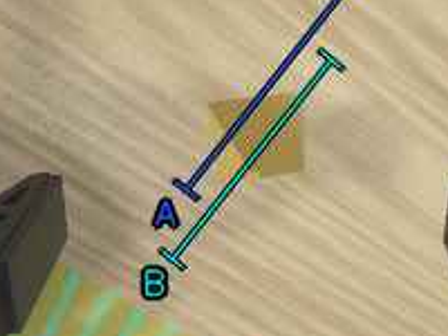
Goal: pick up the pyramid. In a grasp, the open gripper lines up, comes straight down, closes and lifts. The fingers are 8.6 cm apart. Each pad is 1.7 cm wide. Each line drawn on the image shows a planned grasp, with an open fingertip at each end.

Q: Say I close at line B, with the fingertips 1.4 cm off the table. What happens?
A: It slips out of the fingers as they lift.
